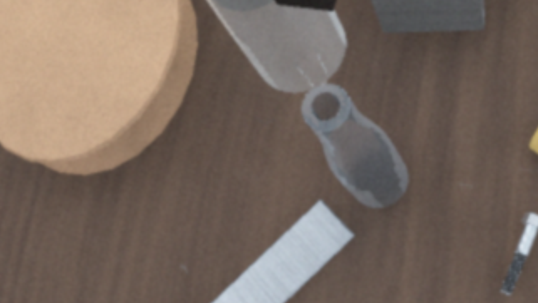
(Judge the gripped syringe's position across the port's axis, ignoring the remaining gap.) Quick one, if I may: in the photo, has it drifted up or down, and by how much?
Up, 3.3 mm
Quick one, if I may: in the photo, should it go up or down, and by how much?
Down, 3.3 mm
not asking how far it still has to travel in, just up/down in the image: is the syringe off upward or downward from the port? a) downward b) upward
b
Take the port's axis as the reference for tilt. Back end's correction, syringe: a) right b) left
a
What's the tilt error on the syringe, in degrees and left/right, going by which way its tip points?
3° right
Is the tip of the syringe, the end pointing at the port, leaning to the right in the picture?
Yes
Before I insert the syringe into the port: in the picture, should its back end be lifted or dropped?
Dropped
